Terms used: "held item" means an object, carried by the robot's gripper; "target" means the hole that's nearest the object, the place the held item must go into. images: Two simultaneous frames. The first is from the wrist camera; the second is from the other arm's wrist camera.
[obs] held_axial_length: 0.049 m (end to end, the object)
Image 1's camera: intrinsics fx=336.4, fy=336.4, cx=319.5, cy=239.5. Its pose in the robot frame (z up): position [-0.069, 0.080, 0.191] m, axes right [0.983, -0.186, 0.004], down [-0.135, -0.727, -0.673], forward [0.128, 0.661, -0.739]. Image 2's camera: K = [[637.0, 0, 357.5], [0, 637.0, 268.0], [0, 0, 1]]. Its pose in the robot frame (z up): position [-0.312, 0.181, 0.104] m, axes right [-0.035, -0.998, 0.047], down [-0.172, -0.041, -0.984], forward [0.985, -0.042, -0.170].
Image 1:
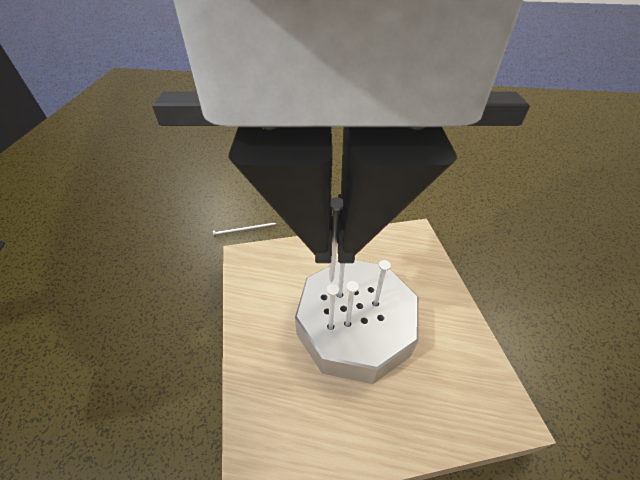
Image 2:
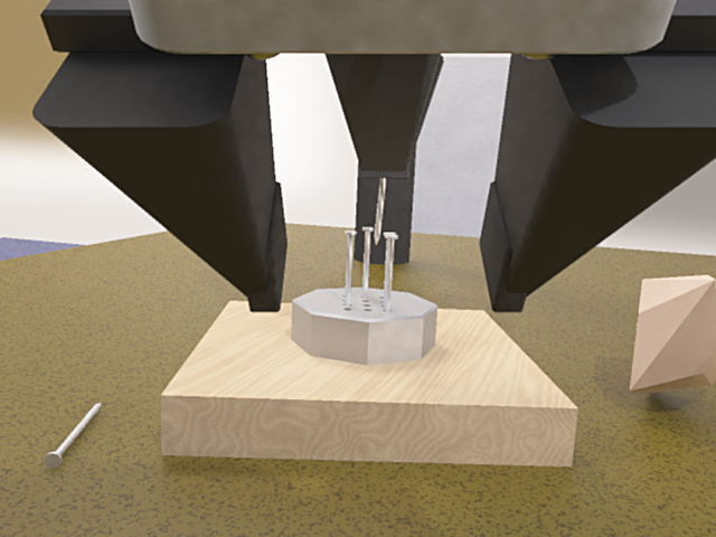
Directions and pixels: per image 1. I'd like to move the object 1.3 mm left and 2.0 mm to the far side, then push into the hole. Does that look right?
Not yet. Swing the object's top 3 degrees to the far side, pivoting on its bottom. Then make that move, and guide it straight in.

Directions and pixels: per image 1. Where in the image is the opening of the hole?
[327, 311]

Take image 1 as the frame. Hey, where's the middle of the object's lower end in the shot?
[331, 282]

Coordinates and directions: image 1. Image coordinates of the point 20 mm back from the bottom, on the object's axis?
[333, 255]

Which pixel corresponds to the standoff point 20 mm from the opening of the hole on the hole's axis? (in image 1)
[328, 289]

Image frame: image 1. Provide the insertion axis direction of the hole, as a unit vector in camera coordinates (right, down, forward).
[0.00, 0.67, 0.74]

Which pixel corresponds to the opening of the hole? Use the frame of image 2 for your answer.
[367, 310]

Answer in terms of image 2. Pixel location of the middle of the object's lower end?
[376, 244]

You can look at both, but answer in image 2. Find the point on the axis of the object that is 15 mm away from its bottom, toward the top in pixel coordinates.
[380, 208]

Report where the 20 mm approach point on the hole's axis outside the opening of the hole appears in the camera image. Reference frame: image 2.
[369, 263]

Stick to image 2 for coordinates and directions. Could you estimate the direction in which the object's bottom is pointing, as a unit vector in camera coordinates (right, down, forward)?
[-0.10, 0.98, 0.17]

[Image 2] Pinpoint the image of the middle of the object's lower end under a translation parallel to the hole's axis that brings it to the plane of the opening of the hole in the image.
[372, 309]

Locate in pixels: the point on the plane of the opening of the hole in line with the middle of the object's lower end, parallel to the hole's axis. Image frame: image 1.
[329, 315]

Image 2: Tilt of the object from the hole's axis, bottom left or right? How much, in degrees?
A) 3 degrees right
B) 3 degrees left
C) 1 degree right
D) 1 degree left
B

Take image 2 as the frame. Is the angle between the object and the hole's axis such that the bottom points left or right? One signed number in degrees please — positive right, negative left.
-3
